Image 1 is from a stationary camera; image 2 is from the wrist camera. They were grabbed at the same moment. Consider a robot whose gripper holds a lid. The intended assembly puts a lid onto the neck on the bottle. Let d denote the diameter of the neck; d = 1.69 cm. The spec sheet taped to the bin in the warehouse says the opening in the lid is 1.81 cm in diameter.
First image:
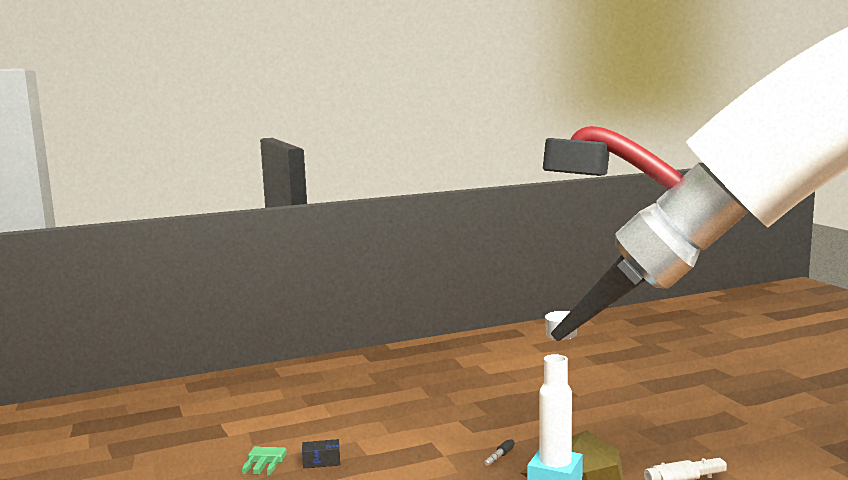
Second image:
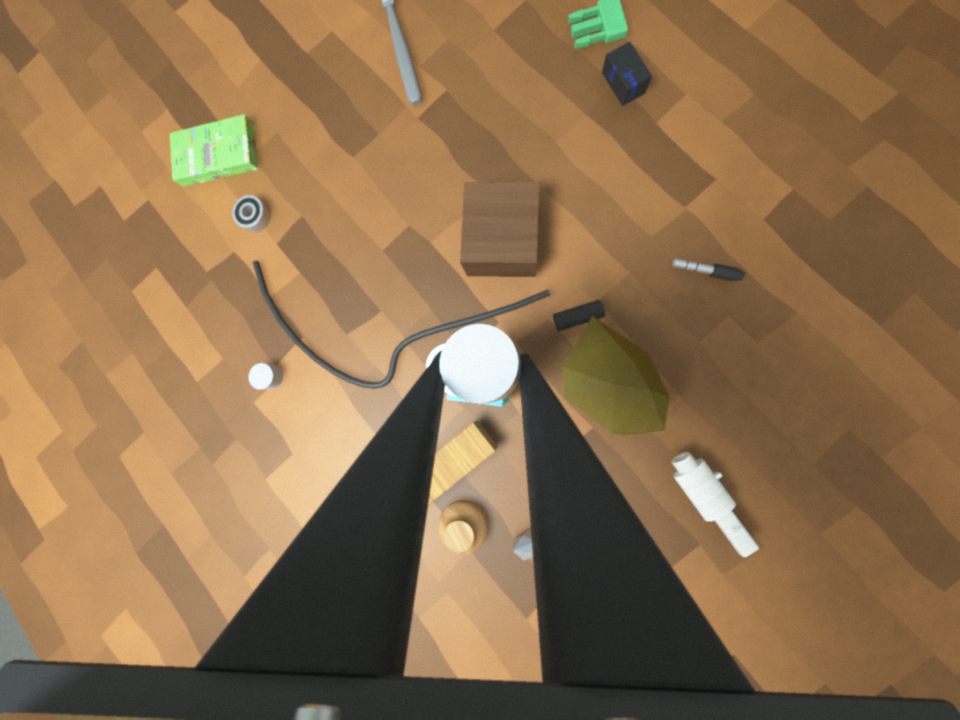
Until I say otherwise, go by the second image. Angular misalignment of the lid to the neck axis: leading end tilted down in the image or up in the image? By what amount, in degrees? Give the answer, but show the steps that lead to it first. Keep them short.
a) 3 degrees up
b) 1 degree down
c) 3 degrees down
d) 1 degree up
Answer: Leading end at [486, 368]
10 mm back along its center line: [480, 364]
If it were straight, that would be at [482, 366]
The difference has a component of 1.6 px up in the image
At about 3.41 px/mm, that's 1.6 / 3.41 = 0.5 mm
Its rear end leans asin(0.5 / 10) = 3° that way, so its leading end points down in the image
Answer: c
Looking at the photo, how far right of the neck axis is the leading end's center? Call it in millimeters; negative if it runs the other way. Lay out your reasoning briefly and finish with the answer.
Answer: Leading end at [486, 368], neck at [448, 366]
Gap along the axis ≈ 13.1 mm
Pushed straight on, it lands at [490, 370]
Its miss has a component of 41.3 px right
Scale that way ≈ 2.75 px/mm
Offset = 41.3 / 2.75 = 15.0 mm
Answer: +15.0
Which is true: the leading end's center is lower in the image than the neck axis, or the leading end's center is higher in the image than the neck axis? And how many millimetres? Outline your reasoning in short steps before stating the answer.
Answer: Leading end at [486, 368], neck at [448, 366]
Gap along the axis ≈ 13.1 mm
Pushed straight on, it lands at [490, 370]
Its miss has a component of 4.2 px down in the image
Scale that way ≈ 2.78 px/mm
Offset = 4.2 / 2.78 = 1.5 mm
Answer: Lower, 1.5 mm
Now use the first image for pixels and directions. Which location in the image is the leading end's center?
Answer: [561, 334]
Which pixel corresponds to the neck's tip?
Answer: [555, 358]
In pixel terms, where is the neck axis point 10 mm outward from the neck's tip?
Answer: [555, 345]
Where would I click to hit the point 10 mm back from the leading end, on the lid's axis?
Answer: [560, 321]
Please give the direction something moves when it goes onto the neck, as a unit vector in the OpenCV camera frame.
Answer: [0.03, 0.98, 0.21]
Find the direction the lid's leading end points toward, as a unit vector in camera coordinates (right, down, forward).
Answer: [0.09, 0.96, 0.25]
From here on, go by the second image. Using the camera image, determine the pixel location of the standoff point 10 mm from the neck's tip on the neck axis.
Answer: [442, 364]
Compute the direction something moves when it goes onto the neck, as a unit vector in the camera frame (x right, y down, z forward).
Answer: [0.12, 0.08, 0.99]
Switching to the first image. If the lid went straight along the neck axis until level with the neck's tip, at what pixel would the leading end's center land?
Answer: [561, 351]
